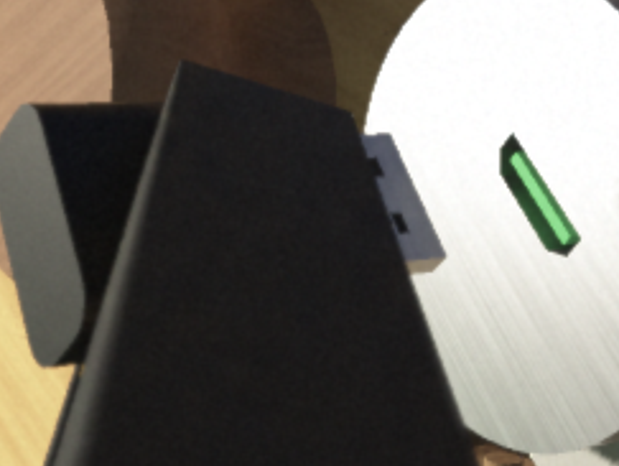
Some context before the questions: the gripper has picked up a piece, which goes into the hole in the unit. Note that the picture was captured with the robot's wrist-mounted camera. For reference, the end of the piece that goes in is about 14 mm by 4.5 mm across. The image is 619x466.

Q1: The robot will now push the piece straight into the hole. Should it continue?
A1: No. Roll the piece 6° anticlockwise, as seen from its tail end. Then slide it straight in.
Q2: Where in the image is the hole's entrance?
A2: (534, 197)
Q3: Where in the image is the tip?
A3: (408, 205)
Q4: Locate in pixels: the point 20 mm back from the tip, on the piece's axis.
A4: (243, 216)
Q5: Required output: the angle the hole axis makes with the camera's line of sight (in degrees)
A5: 44
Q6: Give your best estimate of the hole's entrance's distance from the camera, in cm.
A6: 15.5 cm
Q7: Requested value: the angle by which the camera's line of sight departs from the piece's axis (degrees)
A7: 49
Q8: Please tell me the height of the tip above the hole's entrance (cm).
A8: 1.81
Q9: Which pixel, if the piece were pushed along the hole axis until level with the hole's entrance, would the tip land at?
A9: (534, 196)
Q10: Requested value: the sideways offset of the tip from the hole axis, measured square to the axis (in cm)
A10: 0.01
